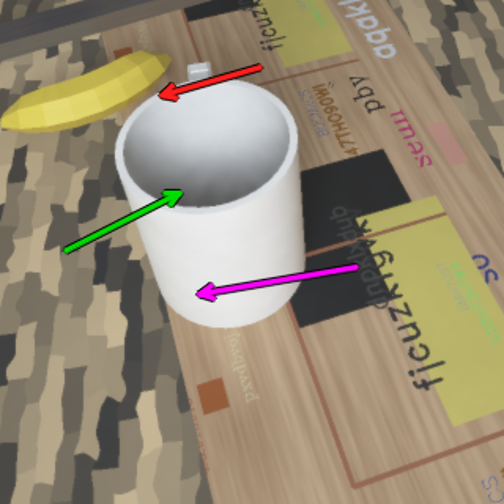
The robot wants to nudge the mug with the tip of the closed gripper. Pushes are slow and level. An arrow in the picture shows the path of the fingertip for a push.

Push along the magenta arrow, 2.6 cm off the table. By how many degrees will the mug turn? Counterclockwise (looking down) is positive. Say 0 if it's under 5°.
-48
